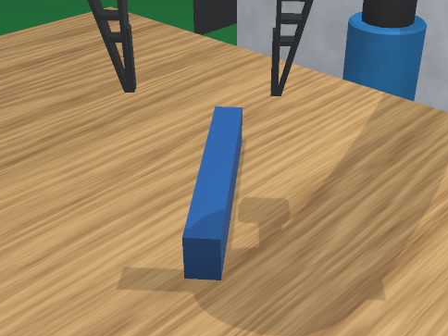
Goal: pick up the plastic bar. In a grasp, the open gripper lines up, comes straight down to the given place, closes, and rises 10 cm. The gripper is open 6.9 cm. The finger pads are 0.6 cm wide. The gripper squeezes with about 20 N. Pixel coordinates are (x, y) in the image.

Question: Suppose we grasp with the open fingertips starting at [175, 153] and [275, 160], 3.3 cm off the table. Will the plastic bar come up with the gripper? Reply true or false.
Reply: false
